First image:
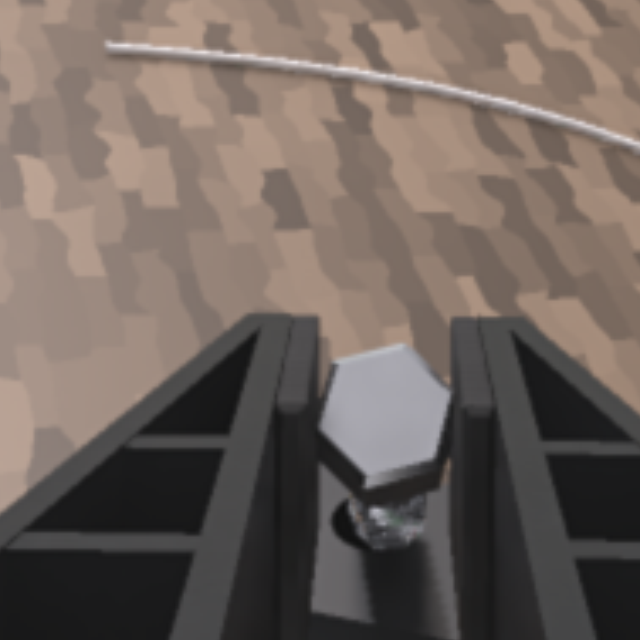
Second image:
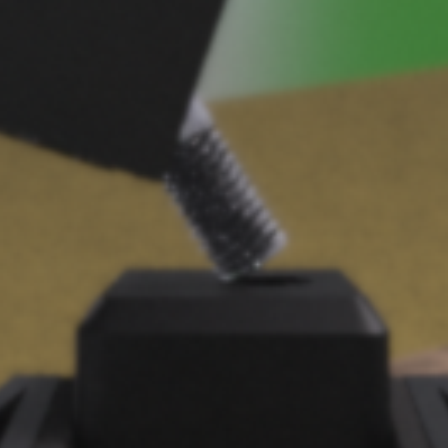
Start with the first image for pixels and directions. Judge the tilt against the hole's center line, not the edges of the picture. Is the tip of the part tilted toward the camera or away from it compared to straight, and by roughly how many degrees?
Away from the camera, 33°

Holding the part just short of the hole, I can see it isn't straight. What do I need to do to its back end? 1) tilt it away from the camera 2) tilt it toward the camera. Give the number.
1

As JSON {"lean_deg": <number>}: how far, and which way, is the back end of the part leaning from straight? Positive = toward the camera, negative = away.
{"lean_deg": 33}

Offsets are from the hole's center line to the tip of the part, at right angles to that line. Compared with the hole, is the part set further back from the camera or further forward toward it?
Further forward

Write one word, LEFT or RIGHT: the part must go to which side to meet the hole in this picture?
LEFT

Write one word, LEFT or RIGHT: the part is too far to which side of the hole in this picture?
RIGHT

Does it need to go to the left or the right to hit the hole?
left
